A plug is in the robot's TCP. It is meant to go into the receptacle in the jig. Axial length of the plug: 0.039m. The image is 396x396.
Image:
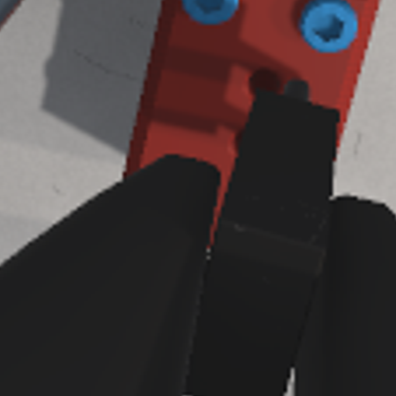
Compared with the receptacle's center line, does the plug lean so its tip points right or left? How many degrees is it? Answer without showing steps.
4 degrees right

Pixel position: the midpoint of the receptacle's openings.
(255, 116)

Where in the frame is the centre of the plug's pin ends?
(289, 120)

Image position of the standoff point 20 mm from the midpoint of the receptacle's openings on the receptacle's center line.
(247, 202)

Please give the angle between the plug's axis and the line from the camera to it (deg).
25

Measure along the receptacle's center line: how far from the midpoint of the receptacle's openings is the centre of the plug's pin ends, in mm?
1 mm

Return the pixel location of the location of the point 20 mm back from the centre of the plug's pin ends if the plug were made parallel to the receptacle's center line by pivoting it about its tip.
(287, 208)

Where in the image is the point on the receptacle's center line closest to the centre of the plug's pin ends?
(255, 121)

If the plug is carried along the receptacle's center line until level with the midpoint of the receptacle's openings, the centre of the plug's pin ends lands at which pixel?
(289, 116)
